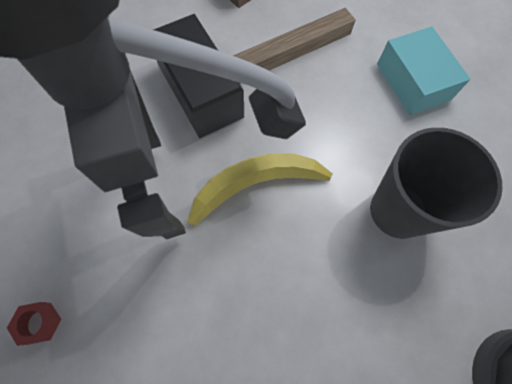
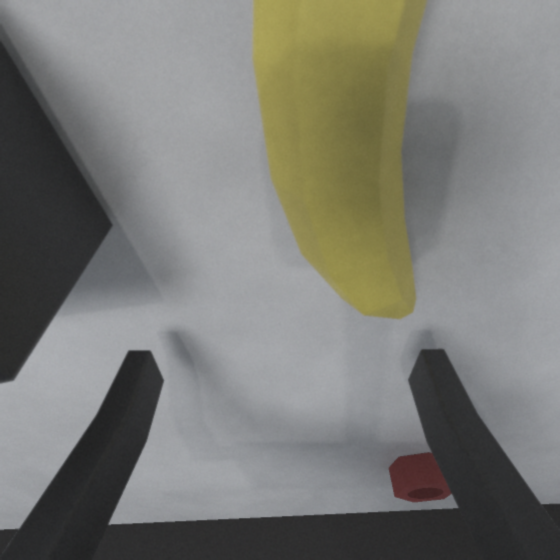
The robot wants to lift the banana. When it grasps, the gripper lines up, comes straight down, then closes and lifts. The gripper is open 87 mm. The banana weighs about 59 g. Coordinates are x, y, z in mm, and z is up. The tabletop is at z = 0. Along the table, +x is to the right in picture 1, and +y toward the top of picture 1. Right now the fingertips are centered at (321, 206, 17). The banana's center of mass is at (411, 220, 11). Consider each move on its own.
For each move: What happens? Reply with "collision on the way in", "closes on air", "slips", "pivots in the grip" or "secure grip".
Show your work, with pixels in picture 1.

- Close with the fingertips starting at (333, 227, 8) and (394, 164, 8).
Open fingertips: (178, 171) and (237, 232)
Their height above the table: 8 mm
Way in: clear.
The fingers overlap it by 14 mm from their tips.
Width at the pads: 25 mm
Once gripped, the pads press on it about 5° from head-on.
Weight: about 59 g
Center of mass: (255, 176), 55 mm horizontally from the middle of where it's gripped
The pads can hold that.
Answer: secure grip

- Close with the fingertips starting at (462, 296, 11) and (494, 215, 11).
Open fingertips: (303, 112) and (338, 182)
Their height above the table: 11 mm
Way in: clear.
The fingers overlap it by 5 mm from their tips.
They meet a corner or a slope.
That's too steep for friction to hold.
Answer: slips

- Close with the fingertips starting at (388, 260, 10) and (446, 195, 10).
Open fingertips: (233, 141) and (291, 200)
Their height above the table: 10 mm
Way in: clear.
The fingers overlap it by 15 mm from their tips.
Width at the pads: 40 mm
Once gripped, the pads press on it head-on.
Weight: about 59 g
Center of mass: (255, 176), 9 mm horizontally from the middle of where it's gripped
The pads can hold that.
Answer: secure grip

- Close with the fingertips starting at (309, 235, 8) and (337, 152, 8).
Open fingertips: (155, 164) and (177, 244)
Their height above the table: 8 mm
Way in: clear.
Between the pads: nothing. They close 6 mm to the side of it.
Answer: closes on air

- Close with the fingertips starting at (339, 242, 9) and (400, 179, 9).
Open fingertips: (185, 158) and (244, 216)
Their height above the table: 9 mm
Way in: clear.
The fingers overlap it by 15 mm from their tips.
Width at the pads: 28 mm
Once gripped, the pads press on it about 5° from head-on.
Weight: about 59 g
Center of mass: (255, 176), 39 mm horizontally from the middle of where it's gripped
The pads can hold that.
Answer: secure grip
